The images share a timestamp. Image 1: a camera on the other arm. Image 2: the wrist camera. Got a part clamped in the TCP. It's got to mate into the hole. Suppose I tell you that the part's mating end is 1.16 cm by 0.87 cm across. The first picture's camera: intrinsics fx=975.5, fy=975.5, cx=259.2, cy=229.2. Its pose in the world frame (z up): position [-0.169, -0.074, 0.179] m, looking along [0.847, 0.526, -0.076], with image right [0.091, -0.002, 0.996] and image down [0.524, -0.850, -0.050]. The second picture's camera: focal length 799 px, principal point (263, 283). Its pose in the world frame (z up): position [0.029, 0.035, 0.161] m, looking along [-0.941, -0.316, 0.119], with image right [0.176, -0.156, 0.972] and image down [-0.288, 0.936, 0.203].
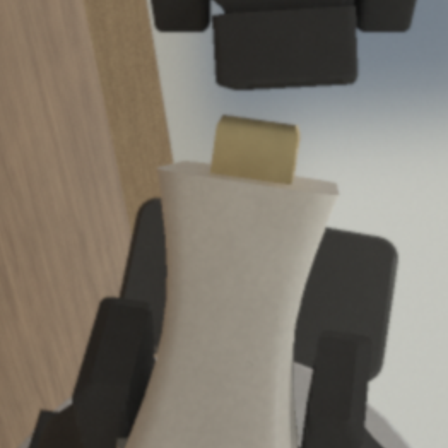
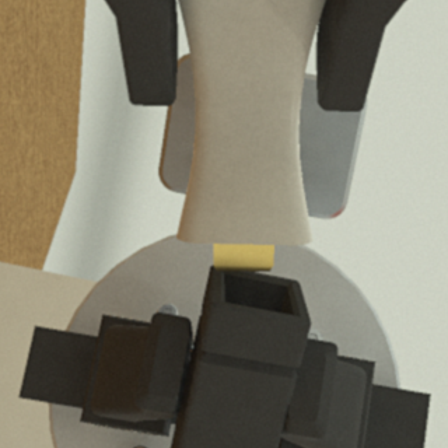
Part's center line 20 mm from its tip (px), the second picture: (246, 126)
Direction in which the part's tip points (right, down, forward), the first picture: [0.14, -0.98, -0.11]

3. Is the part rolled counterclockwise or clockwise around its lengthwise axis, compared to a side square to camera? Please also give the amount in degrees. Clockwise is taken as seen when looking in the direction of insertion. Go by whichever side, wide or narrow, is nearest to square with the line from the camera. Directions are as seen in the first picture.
Counterclockwise, 4°
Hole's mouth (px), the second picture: (258, 291)
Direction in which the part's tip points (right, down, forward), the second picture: [-0.03, 0.94, 0.34]
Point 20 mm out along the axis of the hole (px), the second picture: (290, 163)
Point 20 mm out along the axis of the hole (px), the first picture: (299, 261)
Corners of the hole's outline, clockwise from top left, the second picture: (224, 269), (287, 282), (295, 314), (226, 300)
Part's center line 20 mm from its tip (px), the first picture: (237, 296)

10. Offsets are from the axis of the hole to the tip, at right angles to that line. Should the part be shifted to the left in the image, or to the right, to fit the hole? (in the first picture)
It should be shifted to the right.

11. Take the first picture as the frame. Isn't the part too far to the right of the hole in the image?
No
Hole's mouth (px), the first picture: (290, 85)
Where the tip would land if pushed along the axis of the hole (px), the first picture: (260, 86)
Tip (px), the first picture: (262, 120)
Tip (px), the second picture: (242, 259)
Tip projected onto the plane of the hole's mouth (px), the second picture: (237, 282)

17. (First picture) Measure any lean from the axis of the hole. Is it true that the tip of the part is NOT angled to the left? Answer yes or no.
yes

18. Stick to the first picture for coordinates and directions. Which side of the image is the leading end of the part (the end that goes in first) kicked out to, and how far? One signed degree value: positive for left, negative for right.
-11°

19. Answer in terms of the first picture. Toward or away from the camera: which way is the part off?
Toward the camera
